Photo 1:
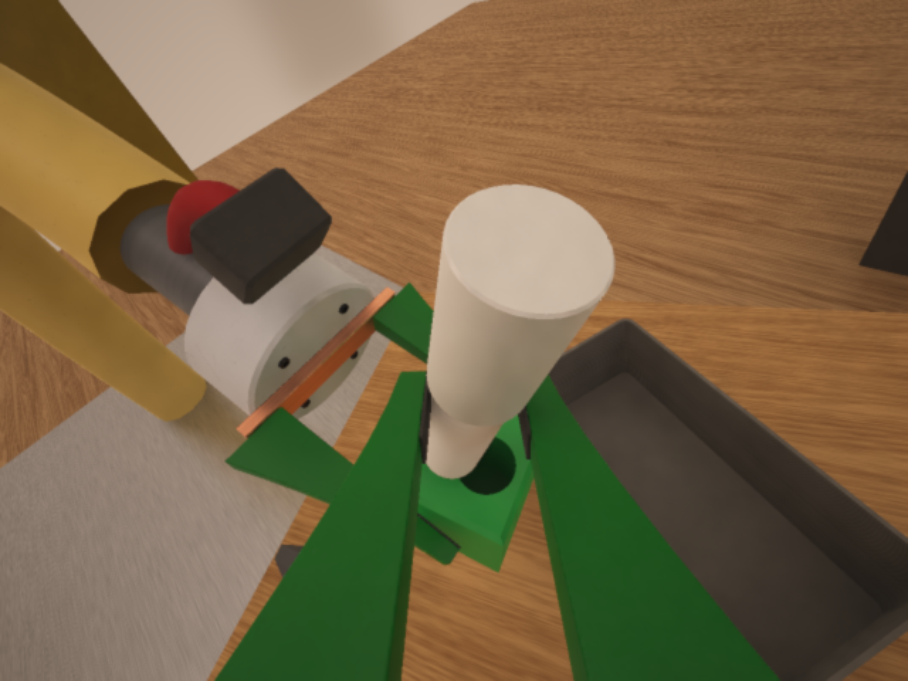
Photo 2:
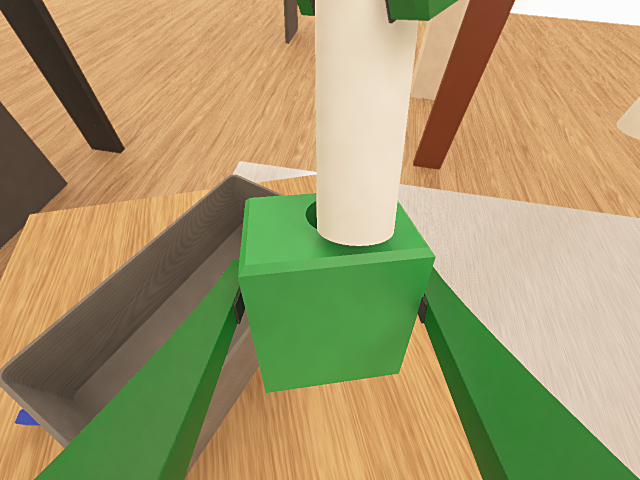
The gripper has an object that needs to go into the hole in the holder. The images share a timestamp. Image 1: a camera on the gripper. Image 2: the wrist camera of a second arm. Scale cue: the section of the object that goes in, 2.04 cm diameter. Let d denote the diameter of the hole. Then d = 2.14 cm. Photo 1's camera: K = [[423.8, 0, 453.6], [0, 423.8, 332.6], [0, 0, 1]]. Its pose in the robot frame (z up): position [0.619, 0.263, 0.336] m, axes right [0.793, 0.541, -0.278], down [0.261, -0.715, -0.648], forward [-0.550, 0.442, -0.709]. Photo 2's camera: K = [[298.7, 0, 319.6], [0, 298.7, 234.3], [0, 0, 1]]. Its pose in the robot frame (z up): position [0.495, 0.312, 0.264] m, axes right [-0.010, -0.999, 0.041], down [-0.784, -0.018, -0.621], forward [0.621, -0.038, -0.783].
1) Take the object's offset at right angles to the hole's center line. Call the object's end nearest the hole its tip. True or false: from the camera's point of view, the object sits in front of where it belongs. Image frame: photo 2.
True
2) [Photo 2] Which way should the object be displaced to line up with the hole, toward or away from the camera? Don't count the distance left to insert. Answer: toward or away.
away
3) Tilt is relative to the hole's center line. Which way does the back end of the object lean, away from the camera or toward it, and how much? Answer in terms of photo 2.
Away from the camera, 11 degrees.
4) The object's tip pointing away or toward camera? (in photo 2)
toward
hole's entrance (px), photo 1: (485, 463)
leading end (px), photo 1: (451, 448)
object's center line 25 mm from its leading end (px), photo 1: (459, 426)
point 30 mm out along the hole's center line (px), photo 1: (485, 428)
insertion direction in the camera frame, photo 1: [0.06, 0.59, 0.80]
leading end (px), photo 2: (354, 227)
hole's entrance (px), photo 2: (340, 213)
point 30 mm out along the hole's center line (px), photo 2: (345, 111)
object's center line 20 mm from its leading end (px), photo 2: (359, 151)
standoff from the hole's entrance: 3.7 mm
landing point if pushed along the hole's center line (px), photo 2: (354, 238)
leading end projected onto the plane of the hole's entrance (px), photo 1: (452, 452)
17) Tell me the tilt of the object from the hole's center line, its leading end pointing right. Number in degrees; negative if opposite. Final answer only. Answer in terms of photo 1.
-9
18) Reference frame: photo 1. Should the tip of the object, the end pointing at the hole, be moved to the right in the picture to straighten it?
Yes
